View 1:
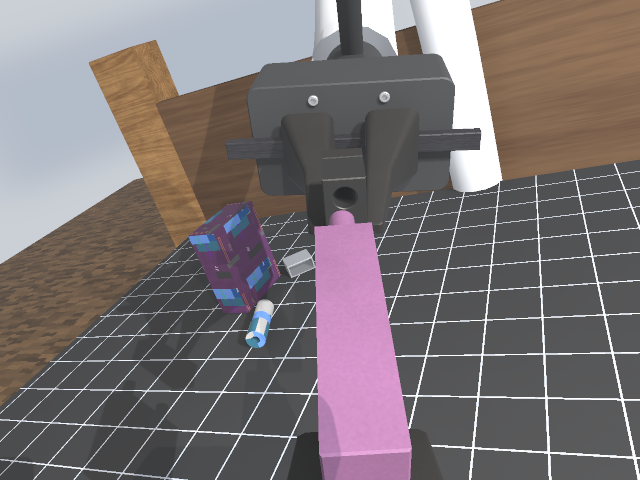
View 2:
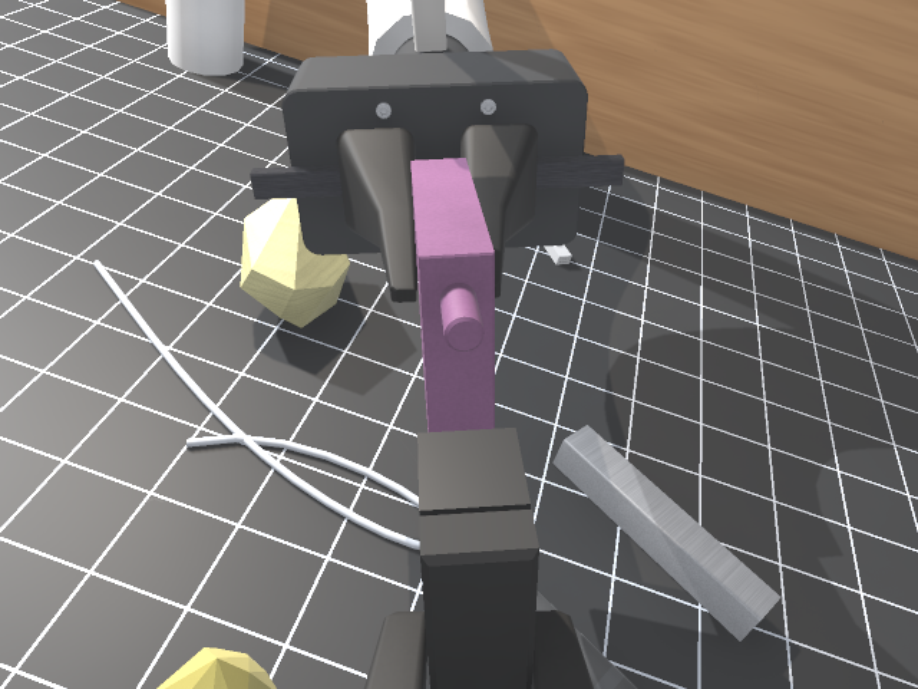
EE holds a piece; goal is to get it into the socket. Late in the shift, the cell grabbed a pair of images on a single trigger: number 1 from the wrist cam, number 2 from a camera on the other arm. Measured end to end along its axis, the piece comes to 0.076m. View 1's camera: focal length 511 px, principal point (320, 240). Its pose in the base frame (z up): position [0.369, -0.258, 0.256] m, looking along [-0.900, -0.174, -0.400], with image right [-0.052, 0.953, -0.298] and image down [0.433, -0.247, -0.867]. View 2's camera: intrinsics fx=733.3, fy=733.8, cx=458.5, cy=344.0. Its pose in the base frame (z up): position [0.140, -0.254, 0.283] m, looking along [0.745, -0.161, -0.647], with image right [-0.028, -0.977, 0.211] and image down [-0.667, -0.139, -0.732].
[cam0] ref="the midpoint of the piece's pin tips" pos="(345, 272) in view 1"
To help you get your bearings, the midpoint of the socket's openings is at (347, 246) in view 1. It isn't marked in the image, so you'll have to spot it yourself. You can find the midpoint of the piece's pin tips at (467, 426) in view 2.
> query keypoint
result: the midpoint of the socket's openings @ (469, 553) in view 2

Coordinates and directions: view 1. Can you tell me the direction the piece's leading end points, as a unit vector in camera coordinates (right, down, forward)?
[-0.02, -0.59, 0.80]
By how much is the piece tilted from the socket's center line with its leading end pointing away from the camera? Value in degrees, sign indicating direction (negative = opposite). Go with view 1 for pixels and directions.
-2
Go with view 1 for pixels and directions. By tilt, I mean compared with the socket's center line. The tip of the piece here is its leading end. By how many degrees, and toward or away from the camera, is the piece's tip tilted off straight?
2 degrees, toward the camera.
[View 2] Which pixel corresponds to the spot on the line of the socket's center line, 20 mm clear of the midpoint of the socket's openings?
(461, 470)
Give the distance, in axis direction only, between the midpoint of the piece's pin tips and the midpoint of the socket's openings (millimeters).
24.1 mm
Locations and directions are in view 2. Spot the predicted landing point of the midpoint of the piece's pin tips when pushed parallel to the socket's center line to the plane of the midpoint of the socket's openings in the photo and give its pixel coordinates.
(477, 521)
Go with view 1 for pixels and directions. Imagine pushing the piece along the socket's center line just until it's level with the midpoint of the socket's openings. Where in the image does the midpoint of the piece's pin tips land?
(342, 229)
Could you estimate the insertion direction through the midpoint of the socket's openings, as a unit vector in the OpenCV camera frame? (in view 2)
[0.06, 0.54, -0.84]
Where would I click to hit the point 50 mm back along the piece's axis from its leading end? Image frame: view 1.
(358, 414)
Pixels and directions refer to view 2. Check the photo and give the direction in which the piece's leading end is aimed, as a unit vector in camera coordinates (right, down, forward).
[0.08, 0.51, -0.86]
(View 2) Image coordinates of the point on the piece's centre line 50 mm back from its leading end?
(448, 303)
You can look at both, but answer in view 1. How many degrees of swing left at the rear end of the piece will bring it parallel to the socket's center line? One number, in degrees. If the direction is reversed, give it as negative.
1
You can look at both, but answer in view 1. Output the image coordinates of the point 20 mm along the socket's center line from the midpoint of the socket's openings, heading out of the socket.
(350, 282)
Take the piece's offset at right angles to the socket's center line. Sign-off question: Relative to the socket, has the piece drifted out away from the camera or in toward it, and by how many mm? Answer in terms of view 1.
In toward the camera, 7.3 mm
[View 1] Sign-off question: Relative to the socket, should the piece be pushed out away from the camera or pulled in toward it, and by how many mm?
Out away from the camera, 7.3 mm
